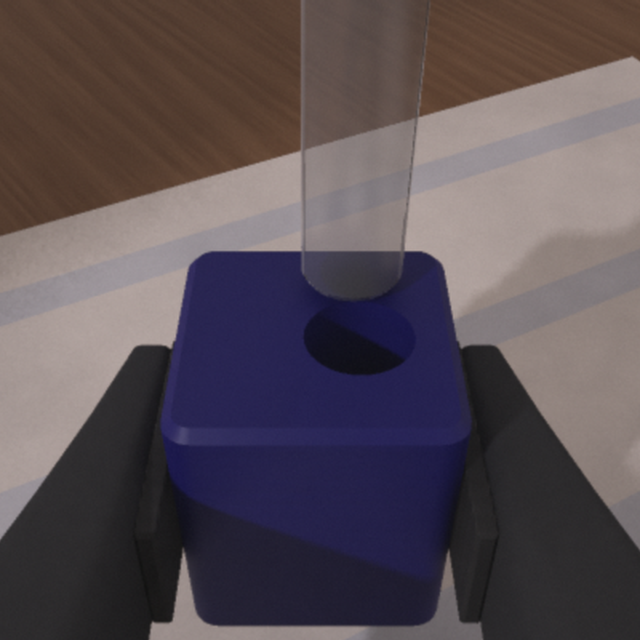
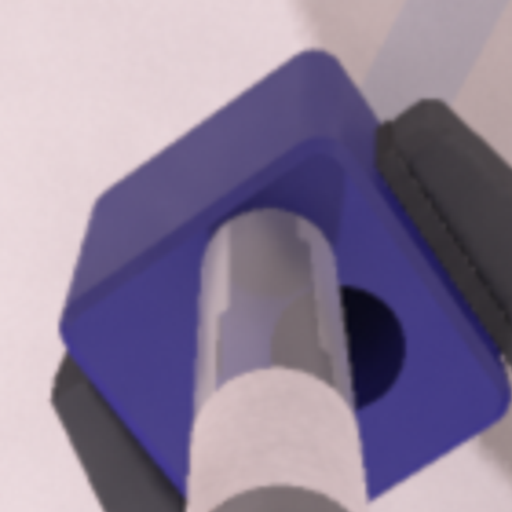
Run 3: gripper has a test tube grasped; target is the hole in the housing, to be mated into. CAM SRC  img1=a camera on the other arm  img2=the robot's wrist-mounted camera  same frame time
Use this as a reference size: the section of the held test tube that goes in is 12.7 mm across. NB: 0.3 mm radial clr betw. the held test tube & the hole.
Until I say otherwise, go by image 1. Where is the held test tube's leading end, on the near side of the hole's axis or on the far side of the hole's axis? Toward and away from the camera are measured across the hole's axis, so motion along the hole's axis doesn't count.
far side
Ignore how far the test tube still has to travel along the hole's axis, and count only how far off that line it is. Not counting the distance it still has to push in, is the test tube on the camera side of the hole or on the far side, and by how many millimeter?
On the far side, 10.7 mm.
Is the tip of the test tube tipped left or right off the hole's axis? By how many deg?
left, 1°
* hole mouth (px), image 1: [359, 336]
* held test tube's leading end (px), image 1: [351, 272]
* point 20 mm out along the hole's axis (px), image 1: [366, 187]
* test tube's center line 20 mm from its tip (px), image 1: [359, 125]
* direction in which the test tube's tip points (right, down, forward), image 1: [-0.01, 0.71, 0.71]
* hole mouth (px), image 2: [338, 349]
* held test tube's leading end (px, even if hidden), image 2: [268, 271]
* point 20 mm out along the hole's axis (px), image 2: [344, 431]
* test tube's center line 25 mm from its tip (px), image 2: [272, 368]
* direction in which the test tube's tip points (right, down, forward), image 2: [-0.02, -0.48, 0.88]
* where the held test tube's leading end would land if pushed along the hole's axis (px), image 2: [268, 266]
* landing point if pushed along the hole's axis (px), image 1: [351, 281]
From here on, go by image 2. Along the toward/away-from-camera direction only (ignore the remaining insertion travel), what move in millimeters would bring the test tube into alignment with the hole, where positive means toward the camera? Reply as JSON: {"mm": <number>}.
{"mm": -8.6}
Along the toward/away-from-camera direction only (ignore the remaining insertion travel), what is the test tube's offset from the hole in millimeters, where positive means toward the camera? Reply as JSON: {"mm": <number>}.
{"mm": 8.6}
